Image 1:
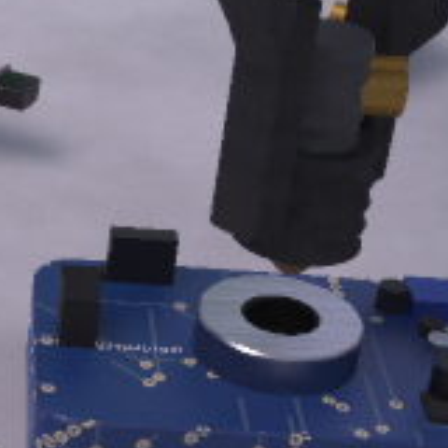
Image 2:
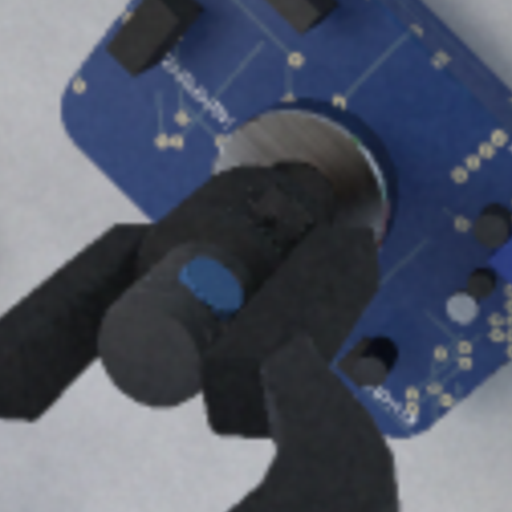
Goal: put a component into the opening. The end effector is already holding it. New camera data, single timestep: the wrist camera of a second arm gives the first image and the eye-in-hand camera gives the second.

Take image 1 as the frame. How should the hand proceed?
It's lined up and straight, so guide it straight in.
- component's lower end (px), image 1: (289, 267)
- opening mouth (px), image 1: (280, 314)
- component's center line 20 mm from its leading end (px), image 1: (312, 142)
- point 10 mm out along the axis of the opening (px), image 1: (291, 255)
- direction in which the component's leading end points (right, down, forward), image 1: [-0.08, 0.85, 0.51]
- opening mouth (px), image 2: (295, 203)
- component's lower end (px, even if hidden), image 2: (273, 225)
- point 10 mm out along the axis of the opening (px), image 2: (268, 230)
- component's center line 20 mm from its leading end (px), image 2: (211, 290)
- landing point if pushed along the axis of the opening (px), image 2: (295, 203)
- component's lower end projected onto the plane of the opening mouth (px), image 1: (280, 314)
